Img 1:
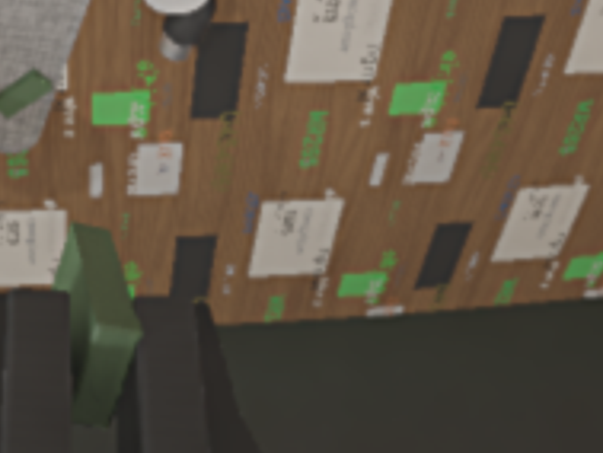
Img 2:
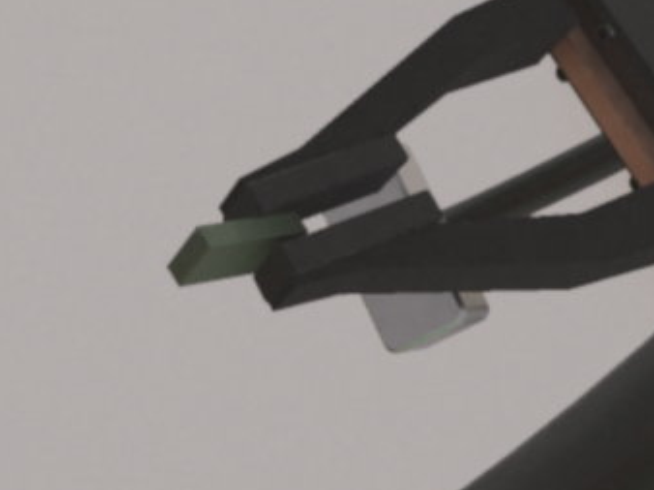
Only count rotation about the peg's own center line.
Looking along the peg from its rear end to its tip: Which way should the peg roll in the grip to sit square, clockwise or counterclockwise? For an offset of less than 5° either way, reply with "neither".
counterclockwise
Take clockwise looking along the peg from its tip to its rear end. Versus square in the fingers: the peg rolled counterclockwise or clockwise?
counterclockwise
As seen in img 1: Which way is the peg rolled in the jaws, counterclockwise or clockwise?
clockwise
